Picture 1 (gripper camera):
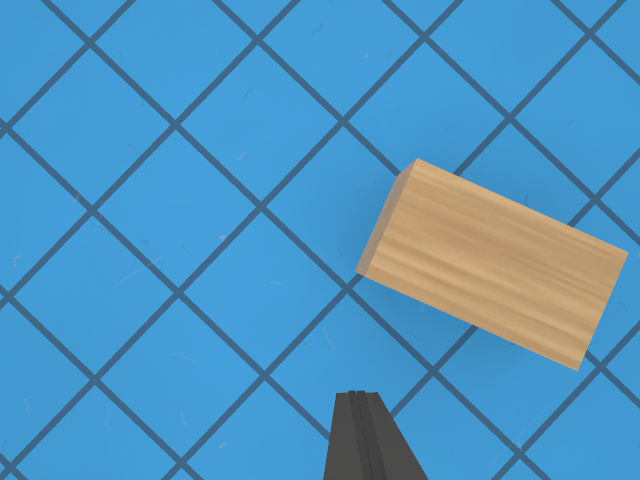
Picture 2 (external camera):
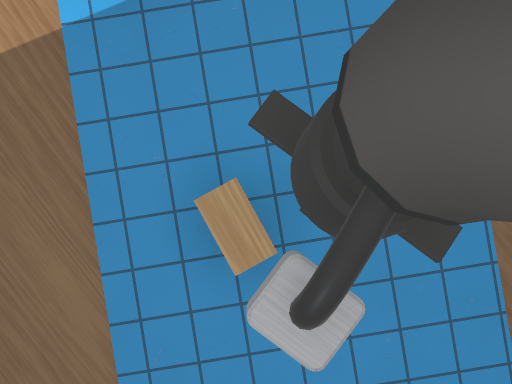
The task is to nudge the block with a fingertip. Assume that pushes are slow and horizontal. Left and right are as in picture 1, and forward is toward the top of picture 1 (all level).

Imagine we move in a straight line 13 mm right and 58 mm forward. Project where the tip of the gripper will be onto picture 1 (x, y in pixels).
(409, 171)

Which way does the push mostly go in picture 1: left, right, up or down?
up

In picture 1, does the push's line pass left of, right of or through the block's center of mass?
Left of it

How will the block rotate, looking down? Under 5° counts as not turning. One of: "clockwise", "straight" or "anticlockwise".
clockwise
